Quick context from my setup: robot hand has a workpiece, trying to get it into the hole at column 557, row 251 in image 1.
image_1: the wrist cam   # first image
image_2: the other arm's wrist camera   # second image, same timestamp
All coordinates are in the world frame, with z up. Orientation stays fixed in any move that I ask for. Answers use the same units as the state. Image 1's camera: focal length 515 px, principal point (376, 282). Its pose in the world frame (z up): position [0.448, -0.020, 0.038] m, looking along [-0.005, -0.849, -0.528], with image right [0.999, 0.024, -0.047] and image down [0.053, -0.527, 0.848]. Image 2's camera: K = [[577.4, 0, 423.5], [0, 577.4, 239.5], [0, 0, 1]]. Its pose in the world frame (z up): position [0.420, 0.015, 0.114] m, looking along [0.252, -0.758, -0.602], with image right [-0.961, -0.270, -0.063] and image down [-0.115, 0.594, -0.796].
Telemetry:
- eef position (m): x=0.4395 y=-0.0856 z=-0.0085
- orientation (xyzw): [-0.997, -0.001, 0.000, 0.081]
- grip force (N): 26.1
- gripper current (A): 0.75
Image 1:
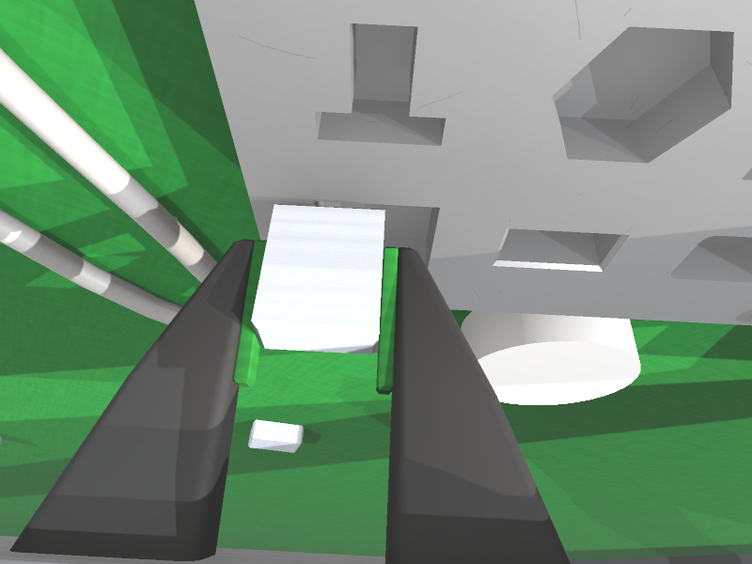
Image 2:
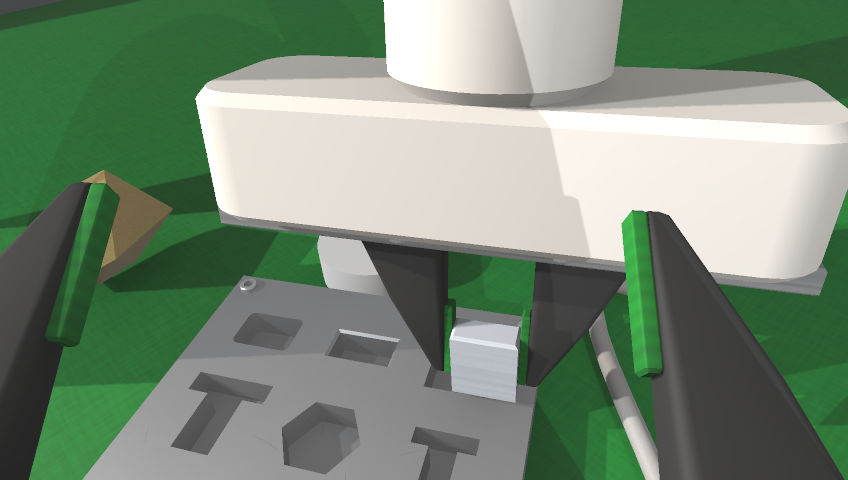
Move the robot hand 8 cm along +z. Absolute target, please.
x=0.4395 y=-0.0856 z=0.0715

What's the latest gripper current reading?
0.75 A
